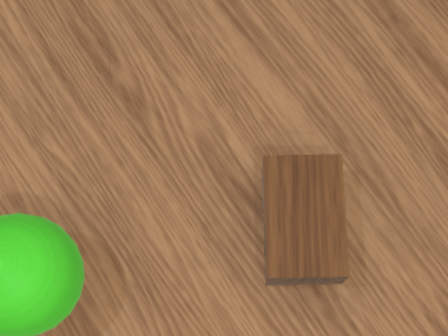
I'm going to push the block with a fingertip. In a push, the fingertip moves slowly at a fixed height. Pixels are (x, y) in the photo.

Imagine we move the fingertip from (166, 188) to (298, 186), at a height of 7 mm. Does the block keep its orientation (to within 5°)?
No
